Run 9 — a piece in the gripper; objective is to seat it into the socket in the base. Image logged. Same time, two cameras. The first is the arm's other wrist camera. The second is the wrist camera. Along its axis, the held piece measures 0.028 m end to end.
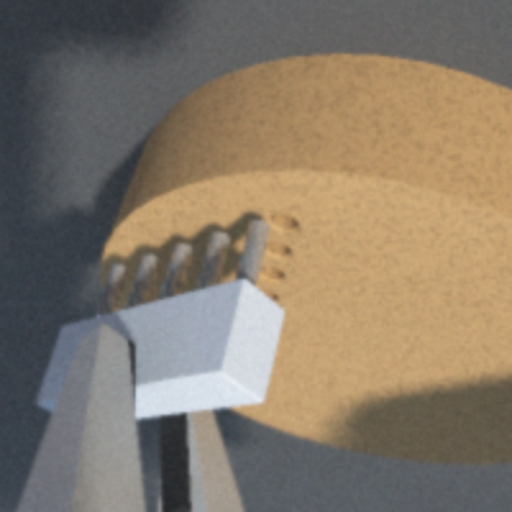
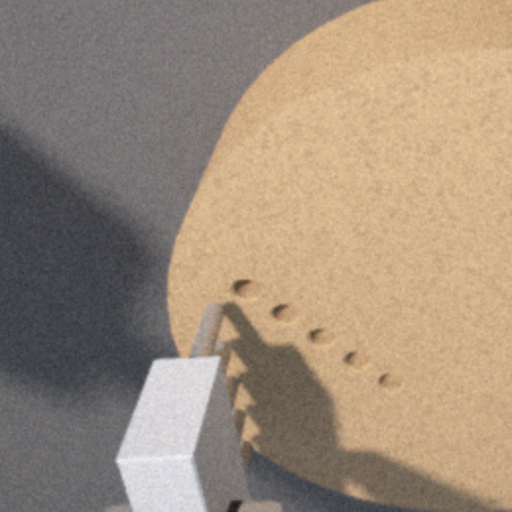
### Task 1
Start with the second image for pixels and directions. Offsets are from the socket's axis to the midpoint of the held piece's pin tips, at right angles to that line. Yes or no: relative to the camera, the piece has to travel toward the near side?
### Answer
Yes

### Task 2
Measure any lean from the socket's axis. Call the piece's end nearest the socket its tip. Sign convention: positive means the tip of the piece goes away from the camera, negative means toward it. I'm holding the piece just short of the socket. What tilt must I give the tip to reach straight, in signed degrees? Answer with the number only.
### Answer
-2

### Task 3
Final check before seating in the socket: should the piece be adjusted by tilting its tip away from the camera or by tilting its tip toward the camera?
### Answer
It should be adjusted by tilting its tip 2° toward the camera.

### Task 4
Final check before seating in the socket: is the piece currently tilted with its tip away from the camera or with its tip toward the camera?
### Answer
It is tilted with its tip 2° away from the camera.

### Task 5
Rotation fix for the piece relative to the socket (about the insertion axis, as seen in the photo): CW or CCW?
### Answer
CCW

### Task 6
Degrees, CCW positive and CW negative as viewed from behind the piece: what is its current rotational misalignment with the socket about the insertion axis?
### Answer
-44°

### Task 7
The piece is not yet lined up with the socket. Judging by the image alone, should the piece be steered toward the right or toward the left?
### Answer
Toward the right

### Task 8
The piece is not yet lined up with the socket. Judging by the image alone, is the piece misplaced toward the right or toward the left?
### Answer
Toward the left

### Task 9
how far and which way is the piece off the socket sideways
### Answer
13.4 mm left
